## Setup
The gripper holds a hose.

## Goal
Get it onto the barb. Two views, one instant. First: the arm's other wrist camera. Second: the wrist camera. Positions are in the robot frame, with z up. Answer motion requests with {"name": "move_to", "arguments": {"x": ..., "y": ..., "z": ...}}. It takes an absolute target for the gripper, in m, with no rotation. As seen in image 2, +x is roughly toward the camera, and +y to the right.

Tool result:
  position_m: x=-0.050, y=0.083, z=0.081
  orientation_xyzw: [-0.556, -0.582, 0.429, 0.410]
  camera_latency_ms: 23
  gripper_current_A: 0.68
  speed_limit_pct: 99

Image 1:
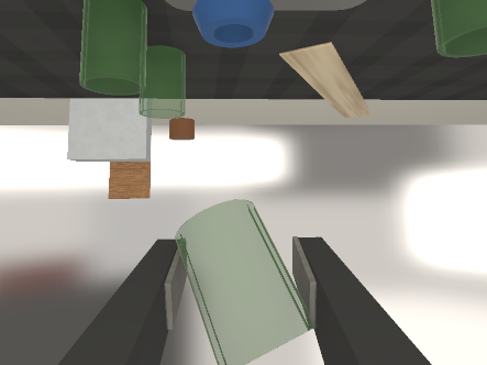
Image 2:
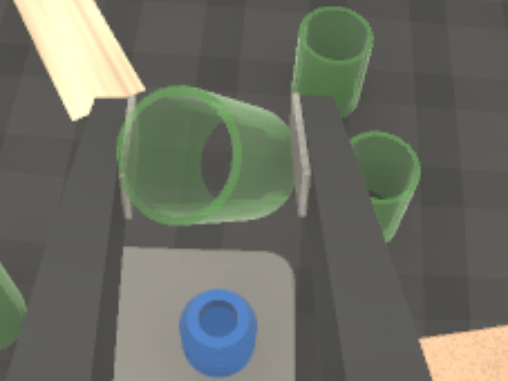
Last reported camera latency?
23 ms
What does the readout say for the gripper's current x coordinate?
-0.050 m
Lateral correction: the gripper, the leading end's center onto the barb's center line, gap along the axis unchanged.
{"name": "move_to", "arguments": {"x": -0.033, "y": 0.078, "z": 0.081}}
